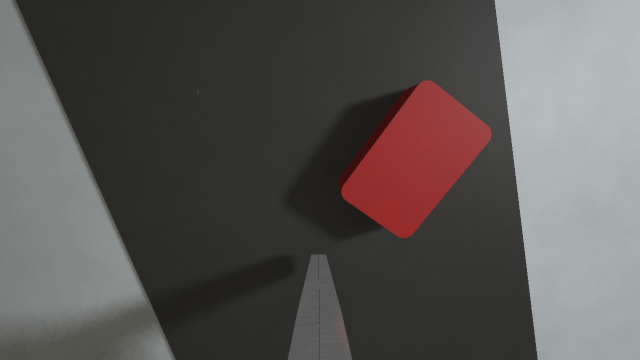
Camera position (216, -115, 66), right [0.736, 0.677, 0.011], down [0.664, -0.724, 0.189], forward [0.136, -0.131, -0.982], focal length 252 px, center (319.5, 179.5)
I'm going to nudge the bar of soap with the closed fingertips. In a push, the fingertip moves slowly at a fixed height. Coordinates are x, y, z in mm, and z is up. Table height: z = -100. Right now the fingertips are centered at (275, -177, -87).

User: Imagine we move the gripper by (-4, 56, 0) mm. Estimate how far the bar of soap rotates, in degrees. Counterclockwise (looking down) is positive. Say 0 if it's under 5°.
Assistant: 0
